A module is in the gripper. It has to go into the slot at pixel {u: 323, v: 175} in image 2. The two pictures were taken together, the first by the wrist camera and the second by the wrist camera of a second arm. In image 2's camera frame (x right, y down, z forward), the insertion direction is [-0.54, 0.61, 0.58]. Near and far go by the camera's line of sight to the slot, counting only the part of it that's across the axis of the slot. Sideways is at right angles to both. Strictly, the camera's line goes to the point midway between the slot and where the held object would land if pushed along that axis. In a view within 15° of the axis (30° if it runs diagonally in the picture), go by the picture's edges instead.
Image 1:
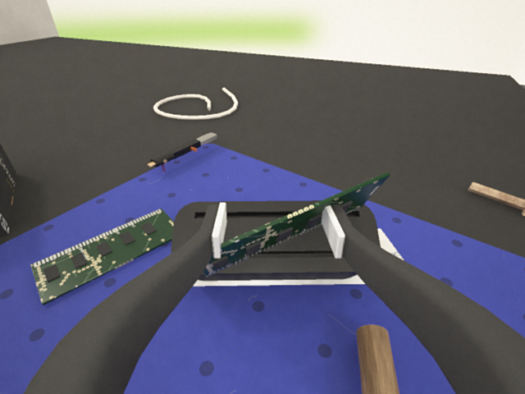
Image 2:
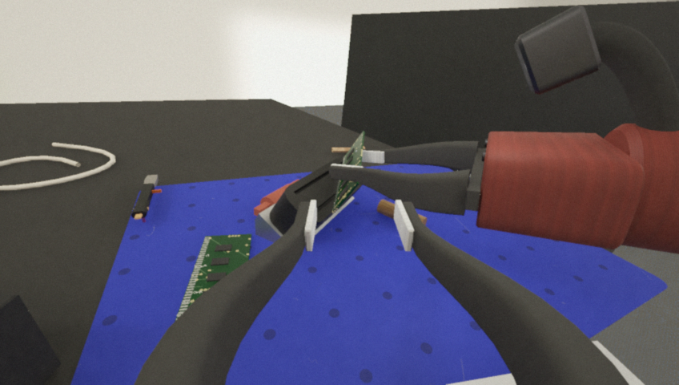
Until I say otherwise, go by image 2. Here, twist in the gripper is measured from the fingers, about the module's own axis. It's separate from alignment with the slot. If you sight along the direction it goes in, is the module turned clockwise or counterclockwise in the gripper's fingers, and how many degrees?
Counterclockwise, 25 degrees
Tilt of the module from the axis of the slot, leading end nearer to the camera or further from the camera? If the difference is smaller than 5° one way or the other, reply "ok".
ok
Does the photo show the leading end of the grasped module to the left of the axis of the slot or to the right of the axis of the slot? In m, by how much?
Right, 0.0138 m
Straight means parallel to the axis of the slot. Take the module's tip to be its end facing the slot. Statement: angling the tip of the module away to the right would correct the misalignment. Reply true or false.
false
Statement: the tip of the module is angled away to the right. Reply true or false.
true
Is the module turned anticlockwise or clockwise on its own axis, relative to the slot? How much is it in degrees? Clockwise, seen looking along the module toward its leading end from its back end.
Anticlockwise, 24°
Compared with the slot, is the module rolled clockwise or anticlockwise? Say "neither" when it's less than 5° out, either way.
Anticlockwise
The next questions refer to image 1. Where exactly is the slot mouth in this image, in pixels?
(277, 214)
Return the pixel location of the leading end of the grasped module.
(287, 238)
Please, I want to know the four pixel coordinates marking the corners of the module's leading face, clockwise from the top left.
(208, 271), (355, 206), (357, 209), (210, 275)
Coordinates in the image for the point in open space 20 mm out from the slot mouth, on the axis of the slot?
(280, 199)
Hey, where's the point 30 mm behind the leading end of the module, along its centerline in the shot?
(296, 215)
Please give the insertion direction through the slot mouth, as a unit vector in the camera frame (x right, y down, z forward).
[-0.01, 0.39, 0.92]
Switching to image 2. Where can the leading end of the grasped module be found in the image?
(339, 181)
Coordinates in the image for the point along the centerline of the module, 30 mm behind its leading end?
(359, 156)
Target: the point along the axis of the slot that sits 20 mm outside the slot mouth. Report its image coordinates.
(336, 159)
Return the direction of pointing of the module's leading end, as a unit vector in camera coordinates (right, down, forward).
[-0.52, 0.64, 0.57]
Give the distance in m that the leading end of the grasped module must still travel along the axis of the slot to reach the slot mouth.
0.0041 m
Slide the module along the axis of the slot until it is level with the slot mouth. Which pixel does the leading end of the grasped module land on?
(336, 184)
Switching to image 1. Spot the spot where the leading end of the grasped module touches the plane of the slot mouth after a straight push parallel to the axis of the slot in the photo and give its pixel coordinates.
(286, 241)
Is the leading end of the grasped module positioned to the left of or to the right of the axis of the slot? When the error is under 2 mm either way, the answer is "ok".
Right
